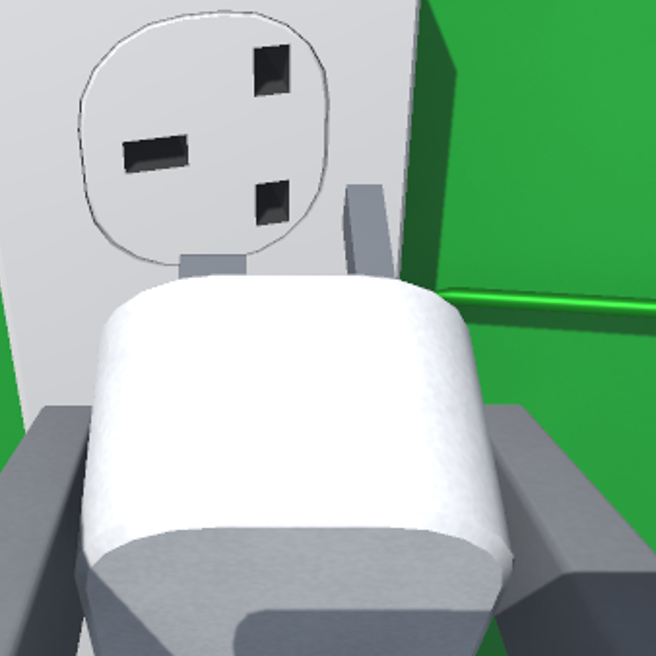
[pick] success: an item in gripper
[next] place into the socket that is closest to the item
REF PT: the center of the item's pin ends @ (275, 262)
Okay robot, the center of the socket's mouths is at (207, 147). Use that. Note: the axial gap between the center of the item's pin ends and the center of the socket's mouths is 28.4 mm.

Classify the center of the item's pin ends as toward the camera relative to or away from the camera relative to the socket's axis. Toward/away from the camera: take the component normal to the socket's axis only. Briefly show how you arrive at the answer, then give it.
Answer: Tip at (275, 262), socket at (207, 147)
Gap along the axis ≈ 28.4 mm
Pushed straight in, it lands at (226, 149)
Its miss has a component of 8.7 px away from the camera
Scale that way ≈ 5.94 px/mm
Offset = 8.7 / 5.94 = 1.5 mm
Answer: Away
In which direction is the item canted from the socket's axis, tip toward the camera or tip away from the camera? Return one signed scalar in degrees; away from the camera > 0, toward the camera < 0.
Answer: -10
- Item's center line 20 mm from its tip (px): (280, 405)
